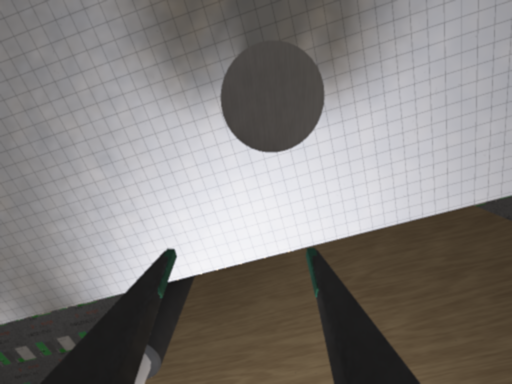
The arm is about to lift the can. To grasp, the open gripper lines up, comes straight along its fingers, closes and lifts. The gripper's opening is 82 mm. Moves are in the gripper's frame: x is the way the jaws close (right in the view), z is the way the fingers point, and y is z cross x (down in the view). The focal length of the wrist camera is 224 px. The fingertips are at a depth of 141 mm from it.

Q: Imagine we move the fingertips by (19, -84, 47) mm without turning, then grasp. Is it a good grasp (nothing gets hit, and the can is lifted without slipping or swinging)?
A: Yes

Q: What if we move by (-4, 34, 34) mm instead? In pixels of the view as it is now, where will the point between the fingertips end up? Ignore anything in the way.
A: (240, 247)

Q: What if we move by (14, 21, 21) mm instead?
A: (262, 249)

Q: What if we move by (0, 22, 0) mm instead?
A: (242, 273)

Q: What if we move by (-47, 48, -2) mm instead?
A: (180, 298)

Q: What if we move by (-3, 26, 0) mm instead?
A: (238, 277)

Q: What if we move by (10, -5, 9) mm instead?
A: (256, 236)

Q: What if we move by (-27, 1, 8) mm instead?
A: (201, 243)

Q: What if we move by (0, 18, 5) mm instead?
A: (242, 263)
